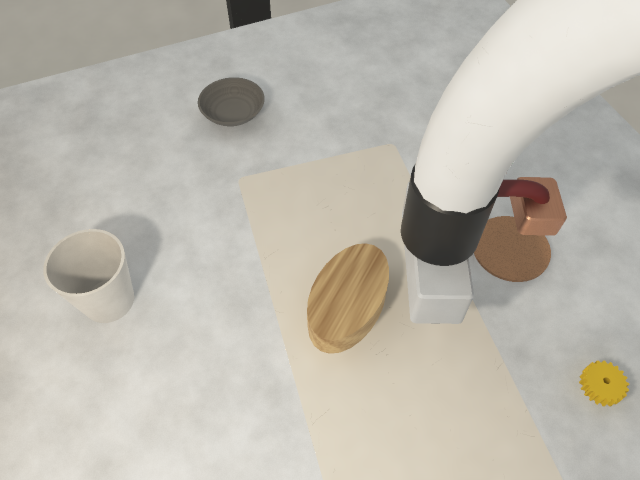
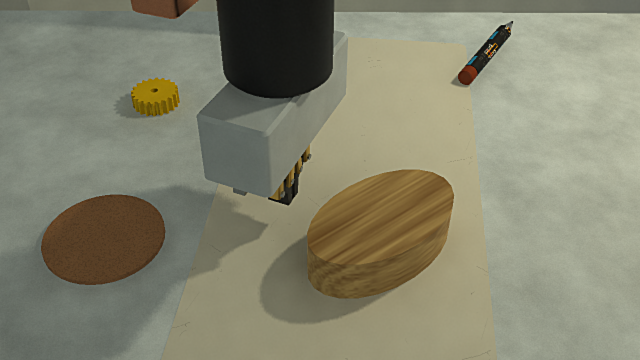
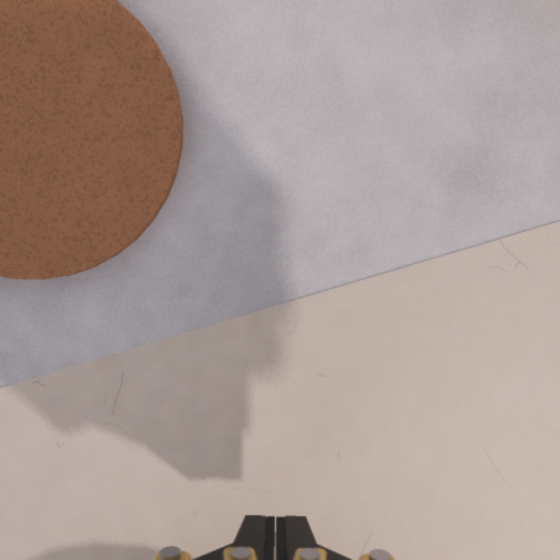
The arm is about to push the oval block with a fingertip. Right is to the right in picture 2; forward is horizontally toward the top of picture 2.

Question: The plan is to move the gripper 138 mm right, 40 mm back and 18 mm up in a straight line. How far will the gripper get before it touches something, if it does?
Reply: About 27 mm
